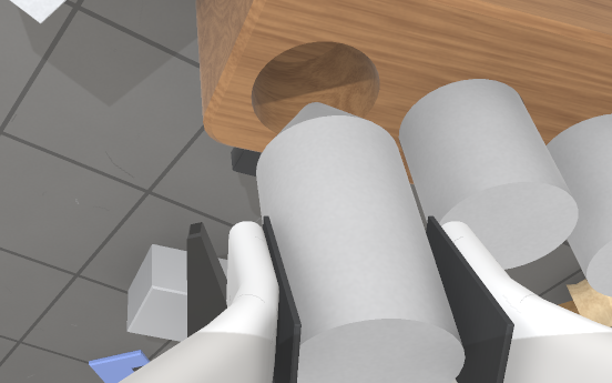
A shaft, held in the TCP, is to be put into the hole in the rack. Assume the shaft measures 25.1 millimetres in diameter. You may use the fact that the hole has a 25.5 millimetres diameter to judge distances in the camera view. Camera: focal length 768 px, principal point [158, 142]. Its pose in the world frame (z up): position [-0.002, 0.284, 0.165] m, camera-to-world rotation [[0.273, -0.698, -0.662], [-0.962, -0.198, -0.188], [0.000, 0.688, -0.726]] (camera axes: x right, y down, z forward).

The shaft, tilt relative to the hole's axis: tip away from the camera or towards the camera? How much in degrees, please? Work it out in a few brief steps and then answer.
If it were straight, the shaft would be seen about 43° from end-on
It's seen about 43° from end-on
Its tail end leans 43 - 43 = 0°
=> 0°
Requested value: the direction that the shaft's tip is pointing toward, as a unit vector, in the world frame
[0.00, 0.00, -1.00]
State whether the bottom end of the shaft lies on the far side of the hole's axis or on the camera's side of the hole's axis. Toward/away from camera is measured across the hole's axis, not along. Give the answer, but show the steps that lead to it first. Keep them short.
Tip at [314, 112], hole at [315, 93]
Gap along the axis ≈ 7.8 mm
Pushed straight in, it lands at [308, 86]
Its miss has a component of 8.1 px towards the camera
Scale that way ≈ 3.8 px/mm
Offset = 8.1 / 3.8 = 2.1 mm
=> Camera's side
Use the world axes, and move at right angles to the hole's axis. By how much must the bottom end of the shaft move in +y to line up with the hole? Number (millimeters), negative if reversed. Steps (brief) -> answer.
Move right ≈ 0.9 mm, along [0.55, -0.84, 0.00]
Move away from the camera ≈ 2.1 mm, along [-0.84, -0.55, 0.00]
y: 0.9 × -0.84 + 2.1 × -0.55 = -1.9 mm
=> -1.9
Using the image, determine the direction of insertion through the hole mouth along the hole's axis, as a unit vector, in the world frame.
[0.00, 0.00, -1.00]
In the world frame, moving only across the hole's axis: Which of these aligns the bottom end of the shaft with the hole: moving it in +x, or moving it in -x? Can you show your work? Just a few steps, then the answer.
Move right ≈ 0.9 mm, along [0.55, -0.84, 0.00]
Move away from the camera ≈ 2.1 mm, along [-0.84, -0.55, 0.00]
x: 0.9 × 0.55 + 2.1 × -0.84 = -1.3 mm
=> -x
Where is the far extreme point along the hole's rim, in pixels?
[324, 137]
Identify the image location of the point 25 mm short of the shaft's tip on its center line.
[336, 211]
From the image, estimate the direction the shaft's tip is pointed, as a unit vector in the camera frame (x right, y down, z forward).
[0.00, -0.69, 0.73]
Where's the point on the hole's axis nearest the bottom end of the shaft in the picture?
[321, 119]
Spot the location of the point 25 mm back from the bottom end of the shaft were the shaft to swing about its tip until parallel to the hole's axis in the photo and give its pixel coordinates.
[336, 211]
